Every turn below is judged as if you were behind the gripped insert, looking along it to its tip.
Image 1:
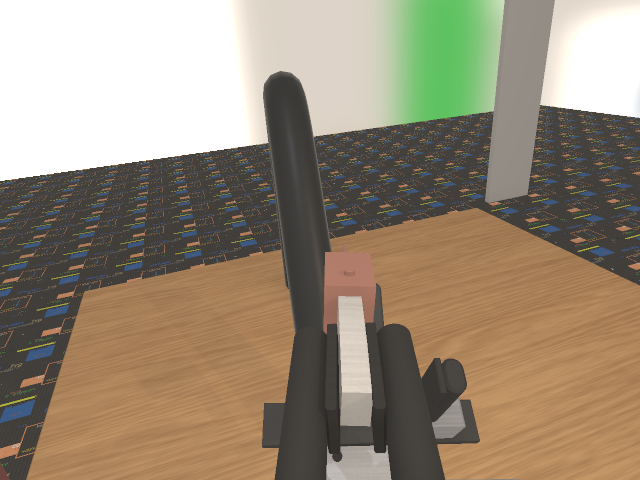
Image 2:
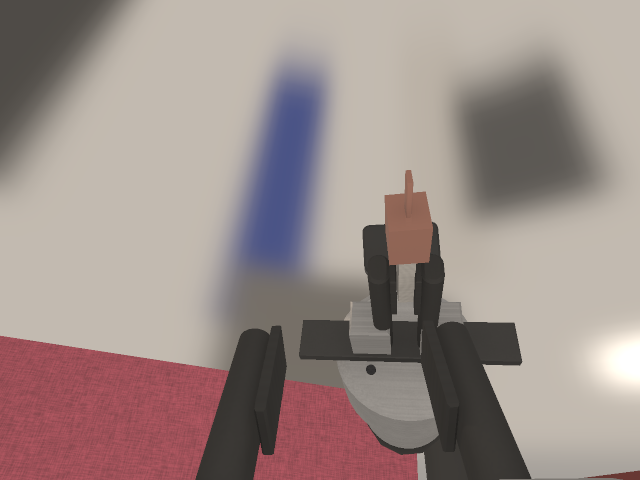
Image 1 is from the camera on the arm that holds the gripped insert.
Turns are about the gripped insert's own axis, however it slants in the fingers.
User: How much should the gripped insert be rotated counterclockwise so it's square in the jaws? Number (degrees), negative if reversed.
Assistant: +5
